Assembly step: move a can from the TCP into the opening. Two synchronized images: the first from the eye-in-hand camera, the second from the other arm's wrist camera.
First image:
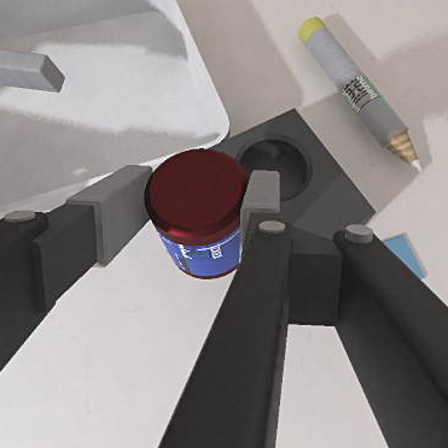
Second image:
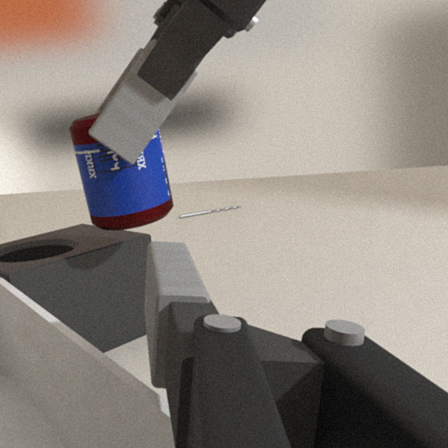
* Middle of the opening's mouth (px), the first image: [273, 165]
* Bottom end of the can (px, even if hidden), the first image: [211, 240]
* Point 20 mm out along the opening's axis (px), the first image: [277, 141]
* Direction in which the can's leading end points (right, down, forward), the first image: [-0.02, 0.58, 0.82]
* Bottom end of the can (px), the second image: [133, 218]
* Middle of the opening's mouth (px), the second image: [34, 249]
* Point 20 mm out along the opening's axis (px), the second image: [27, 200]
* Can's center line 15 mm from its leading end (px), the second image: [124, 177]
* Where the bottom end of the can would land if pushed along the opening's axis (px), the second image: [137, 250]
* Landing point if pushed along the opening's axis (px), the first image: [213, 250]

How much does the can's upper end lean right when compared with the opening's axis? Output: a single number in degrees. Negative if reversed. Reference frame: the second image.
-6.0

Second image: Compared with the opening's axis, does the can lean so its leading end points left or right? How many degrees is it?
6.0° right

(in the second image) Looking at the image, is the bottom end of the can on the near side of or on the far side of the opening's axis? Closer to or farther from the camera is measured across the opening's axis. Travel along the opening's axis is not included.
Near side

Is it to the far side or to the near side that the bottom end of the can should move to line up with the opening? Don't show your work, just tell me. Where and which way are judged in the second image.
Far side

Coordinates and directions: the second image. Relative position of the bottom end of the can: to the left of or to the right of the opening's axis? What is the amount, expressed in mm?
38.0 mm right

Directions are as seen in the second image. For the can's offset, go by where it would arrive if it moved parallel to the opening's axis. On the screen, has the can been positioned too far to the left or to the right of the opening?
It has been positioned too far to the right.

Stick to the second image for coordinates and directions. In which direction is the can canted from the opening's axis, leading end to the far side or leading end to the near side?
Far side

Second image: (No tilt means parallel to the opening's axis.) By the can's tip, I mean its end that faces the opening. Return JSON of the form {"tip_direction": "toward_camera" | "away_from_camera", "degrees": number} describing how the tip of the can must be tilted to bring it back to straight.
{"tip_direction": "toward_camera", "degrees": 3.6}
